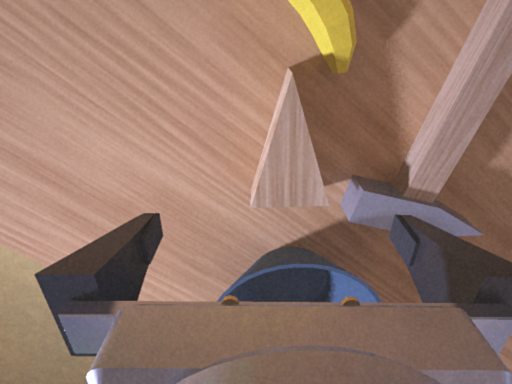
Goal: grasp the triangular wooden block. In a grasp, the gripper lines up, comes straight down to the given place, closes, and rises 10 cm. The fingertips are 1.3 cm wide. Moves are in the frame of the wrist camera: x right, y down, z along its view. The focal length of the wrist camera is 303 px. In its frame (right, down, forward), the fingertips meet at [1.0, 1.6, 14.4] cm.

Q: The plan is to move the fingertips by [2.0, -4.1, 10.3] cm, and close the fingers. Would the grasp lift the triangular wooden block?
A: Yes.
